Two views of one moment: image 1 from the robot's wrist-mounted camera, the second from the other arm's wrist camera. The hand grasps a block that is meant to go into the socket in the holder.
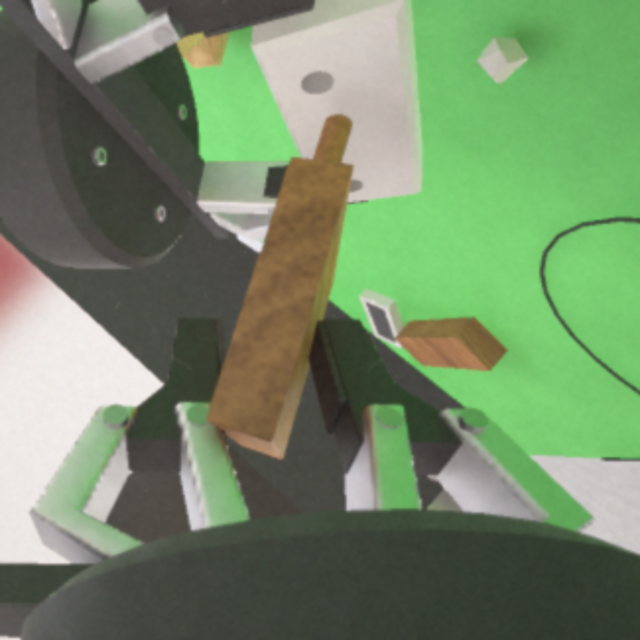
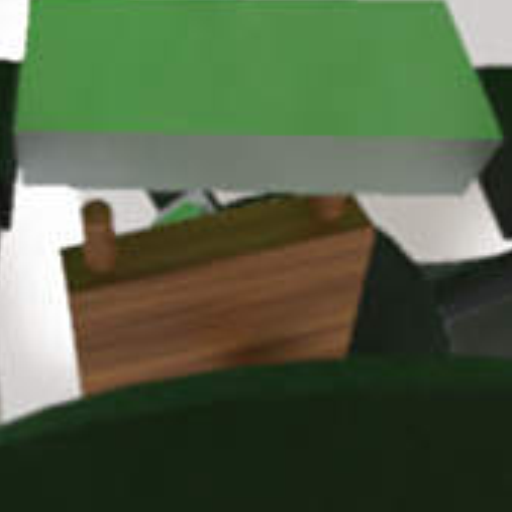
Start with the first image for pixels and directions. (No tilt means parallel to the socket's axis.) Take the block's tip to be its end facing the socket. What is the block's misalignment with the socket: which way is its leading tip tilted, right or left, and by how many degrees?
Right, 12 degrees

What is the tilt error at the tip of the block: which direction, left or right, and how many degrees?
Right, 12°

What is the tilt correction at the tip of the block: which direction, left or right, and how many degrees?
Left, 12°

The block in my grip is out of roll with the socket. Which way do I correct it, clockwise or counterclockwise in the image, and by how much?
Counterclockwise, by 14°.

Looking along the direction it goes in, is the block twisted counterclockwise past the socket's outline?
No.

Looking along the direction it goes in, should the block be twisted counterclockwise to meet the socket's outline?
Yes.

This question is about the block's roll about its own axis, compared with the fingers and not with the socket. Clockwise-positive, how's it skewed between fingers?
-14°

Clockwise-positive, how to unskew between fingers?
+14°
